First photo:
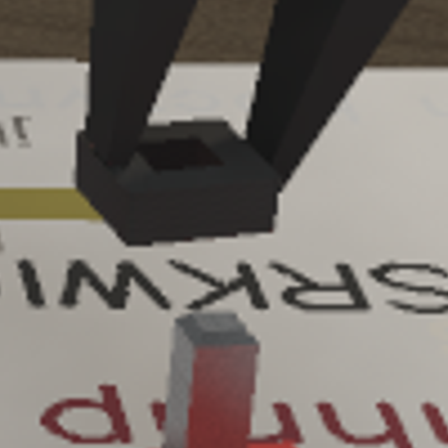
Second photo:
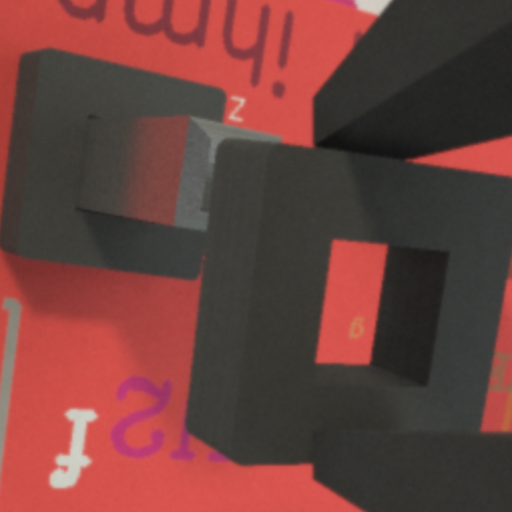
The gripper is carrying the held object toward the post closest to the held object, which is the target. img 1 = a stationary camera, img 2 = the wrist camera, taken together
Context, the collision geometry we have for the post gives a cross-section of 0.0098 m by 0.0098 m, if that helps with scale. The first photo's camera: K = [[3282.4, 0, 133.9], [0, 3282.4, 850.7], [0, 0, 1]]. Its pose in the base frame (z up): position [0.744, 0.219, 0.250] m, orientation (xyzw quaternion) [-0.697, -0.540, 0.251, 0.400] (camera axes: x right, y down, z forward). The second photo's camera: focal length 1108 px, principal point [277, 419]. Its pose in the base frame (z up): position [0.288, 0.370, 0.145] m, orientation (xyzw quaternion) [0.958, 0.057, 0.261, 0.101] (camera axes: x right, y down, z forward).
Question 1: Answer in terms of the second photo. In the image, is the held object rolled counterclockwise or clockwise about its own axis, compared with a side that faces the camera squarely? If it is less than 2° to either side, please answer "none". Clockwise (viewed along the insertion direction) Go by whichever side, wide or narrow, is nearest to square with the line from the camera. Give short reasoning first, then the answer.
Across its leading end, its midline runs from [306, 434] to [345, 154]
Square to the camera, that would run from [282, 432] to [369, 160]
So it's rolled about 12° counterclockwise
Answer: counterclockwise

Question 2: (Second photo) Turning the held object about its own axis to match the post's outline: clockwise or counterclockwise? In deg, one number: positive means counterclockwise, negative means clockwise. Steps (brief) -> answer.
Across its leading end, its midline runs from [306, 434] to [345, 154]
Matched to the post, that would run from [299, 434] to [352, 155]
So it's rolled about 3° counterclockwise
Answer: -3
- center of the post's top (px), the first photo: [218, 320]
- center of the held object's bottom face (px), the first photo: [173, 208]
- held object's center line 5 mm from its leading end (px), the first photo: [175, 175]
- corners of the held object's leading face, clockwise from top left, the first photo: [72, 185], [218, 170], [277, 232], [126, 249]
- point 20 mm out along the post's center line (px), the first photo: [231, 190]
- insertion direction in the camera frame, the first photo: [-0.08, 0.83, 0.55]
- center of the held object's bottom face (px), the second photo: [325, 298]
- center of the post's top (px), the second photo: [237, 181]
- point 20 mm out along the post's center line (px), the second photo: [357, 192]
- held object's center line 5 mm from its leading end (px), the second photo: [359, 309]
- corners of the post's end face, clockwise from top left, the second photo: [211, 138], [273, 151], [262, 221], [200, 211]
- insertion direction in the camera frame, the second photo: [-0.49, -0.22, 0.84]
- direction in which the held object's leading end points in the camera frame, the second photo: [-0.48, -0.26, 0.84]
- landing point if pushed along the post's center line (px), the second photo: [225, 273]
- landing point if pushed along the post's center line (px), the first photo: [162, 324]
